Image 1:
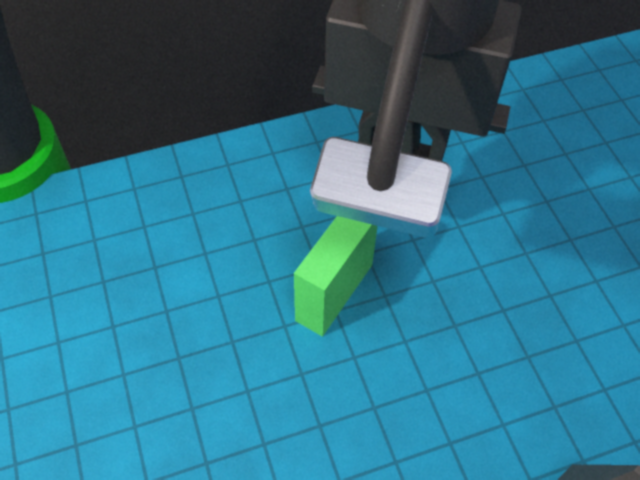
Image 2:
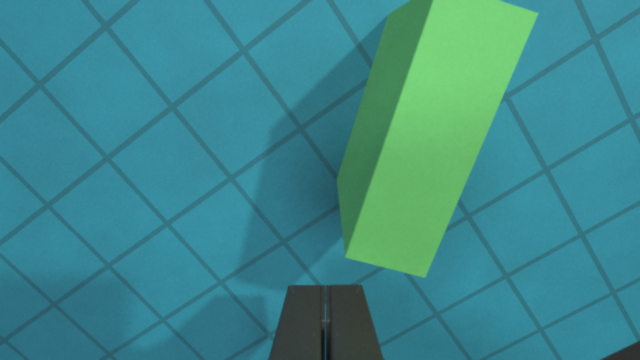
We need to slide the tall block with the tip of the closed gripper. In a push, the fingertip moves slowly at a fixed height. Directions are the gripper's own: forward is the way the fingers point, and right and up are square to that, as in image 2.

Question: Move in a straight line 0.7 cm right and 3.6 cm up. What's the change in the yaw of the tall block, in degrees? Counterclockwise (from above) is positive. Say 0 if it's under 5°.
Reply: -7
